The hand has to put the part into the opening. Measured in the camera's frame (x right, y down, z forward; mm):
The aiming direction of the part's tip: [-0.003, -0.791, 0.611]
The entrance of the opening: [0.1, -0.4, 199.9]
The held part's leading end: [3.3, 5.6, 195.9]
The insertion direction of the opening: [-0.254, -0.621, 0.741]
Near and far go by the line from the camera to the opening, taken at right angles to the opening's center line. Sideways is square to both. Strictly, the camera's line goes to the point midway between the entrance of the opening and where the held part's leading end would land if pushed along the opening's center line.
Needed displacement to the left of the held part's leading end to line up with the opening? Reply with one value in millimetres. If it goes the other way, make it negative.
0.7
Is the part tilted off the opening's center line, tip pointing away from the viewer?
no
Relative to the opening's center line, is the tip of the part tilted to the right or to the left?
right
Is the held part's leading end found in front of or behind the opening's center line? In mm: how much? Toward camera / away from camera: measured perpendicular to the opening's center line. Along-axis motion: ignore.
behind, 2.3 mm
